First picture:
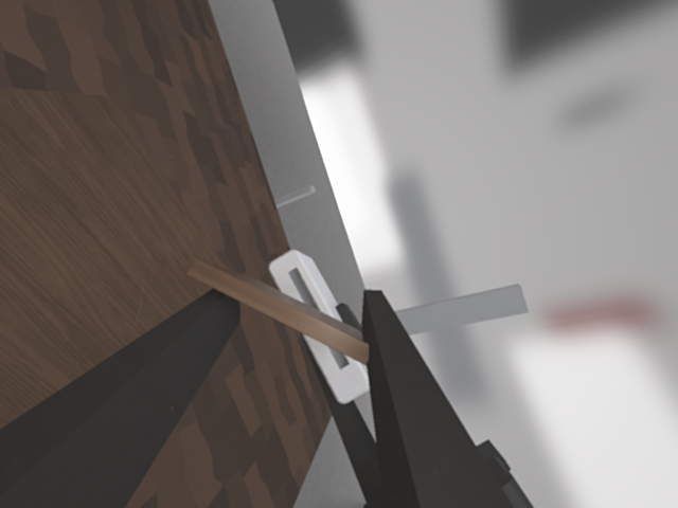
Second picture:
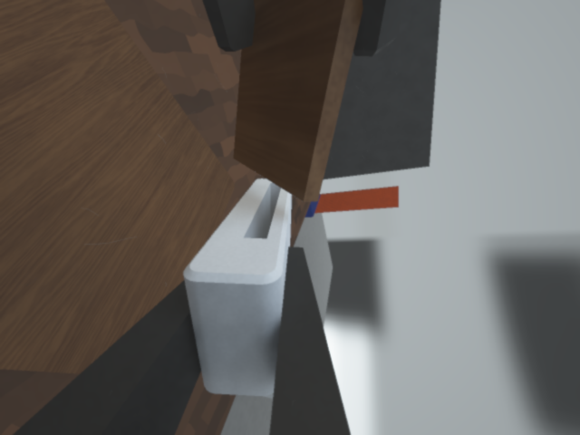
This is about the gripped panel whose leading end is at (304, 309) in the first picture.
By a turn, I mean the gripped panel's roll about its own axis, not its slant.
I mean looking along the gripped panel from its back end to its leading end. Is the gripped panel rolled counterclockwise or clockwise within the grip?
clockwise
